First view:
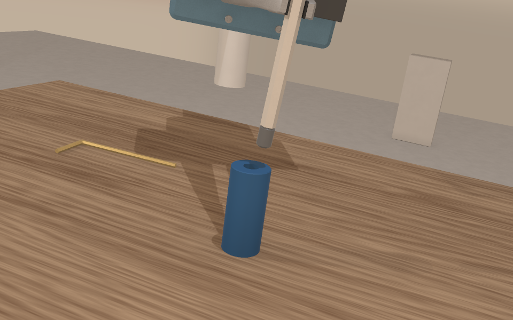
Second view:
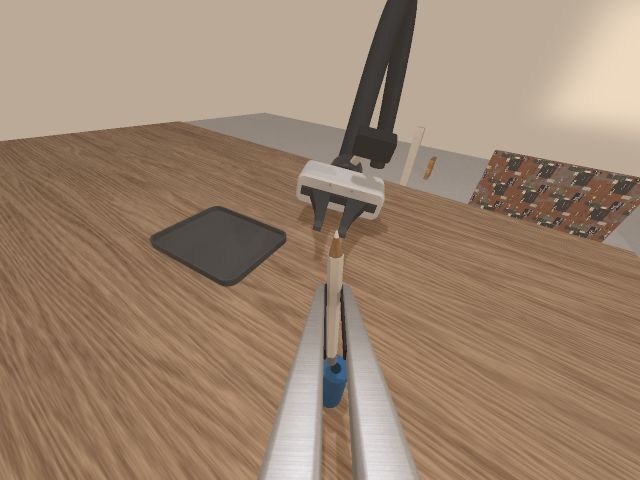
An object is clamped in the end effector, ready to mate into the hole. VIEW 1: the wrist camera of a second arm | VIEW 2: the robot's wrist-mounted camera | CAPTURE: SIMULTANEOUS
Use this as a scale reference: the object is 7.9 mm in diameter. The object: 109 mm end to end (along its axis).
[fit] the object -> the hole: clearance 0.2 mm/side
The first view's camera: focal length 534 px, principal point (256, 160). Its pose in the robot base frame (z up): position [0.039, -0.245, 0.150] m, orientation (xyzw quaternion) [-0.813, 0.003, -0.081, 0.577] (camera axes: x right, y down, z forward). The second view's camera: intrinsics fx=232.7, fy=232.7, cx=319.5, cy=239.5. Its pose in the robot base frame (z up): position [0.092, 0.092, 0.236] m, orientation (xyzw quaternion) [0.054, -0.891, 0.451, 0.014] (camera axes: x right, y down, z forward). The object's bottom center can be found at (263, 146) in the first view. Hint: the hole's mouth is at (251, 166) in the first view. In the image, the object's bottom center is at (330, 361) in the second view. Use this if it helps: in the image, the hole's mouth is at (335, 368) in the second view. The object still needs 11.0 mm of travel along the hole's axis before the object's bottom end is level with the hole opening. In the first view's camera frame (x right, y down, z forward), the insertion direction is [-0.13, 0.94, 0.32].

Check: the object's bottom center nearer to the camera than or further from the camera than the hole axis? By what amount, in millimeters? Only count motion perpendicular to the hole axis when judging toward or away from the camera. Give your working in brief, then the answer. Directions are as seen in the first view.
The first view: bottom at (263, 146), hole at (251, 166)
The second view: bottom at (330, 361), hole at (335, 368)
Let g be the gap along the axis, d the offset away from the first view's camera, and s the offset to the right in the first view
s ≈ 4.6 mm
In the first view it looks 10.9 mm out along the axis: 0.94 g + 0.33 d = 10.9
In the second view it looks 3.0 mm out along the axis: 0.44 g - 0.9 d - 0.06 s = 3.0
Solving: g = 11.0 mm, d = 1.7 mm
Answer: Further, 1.7 mm
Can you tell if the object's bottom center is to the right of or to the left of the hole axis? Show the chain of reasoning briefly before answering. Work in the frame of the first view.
Bottom at (263, 146), hole at (251, 166)
Gap along the axis ≈ 11.0 mm
Pushed straight in, it lands at (260, 166)
Its miss has a component of 9.0 px to the right
Scale that way ≈ 1.97 px/mm
Offset = 9.0 / 1.97 = 4.6 mm
Answer: Right
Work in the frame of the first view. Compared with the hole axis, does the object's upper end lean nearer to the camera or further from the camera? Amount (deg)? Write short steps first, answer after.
If it were straight, the object would be seen about 73° from end-on
It's seen about 72° from end-on
Its upper end leans 73 - 72 = 1° nearer to the camera, so its bottom points further from the camera
Answer: Nearer, 1 deg
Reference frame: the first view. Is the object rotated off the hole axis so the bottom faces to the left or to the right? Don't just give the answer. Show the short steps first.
Bottom at (263, 146)
50 mm back along its center line: (285, 48)
If it were straight, that would be at (277, 46)
The difference has a component of 8.8 px to the right
At about 2.12 px/mm, that's 8.8 / 2.12 = 4.2 mm
Its upper end leans asin(4.2 / 50) = 5° that way, so its bottom points to the left
Answer: Left
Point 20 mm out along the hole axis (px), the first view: (256, 128)
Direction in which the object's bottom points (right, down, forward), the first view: [-0.21, 0.92, 0.34]
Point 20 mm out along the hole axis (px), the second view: (339, 354)
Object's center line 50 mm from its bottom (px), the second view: (332, 315)
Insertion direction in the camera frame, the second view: [-0.07, 0.80, 0.59]
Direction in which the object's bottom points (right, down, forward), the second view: [0.00, 0.82, 0.57]
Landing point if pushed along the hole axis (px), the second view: (329, 368)
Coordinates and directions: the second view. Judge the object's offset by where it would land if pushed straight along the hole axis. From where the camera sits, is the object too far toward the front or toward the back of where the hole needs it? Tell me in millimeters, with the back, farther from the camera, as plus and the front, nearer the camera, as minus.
-1.9 mm
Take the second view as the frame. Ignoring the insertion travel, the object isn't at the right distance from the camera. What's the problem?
It's too close to the camera.
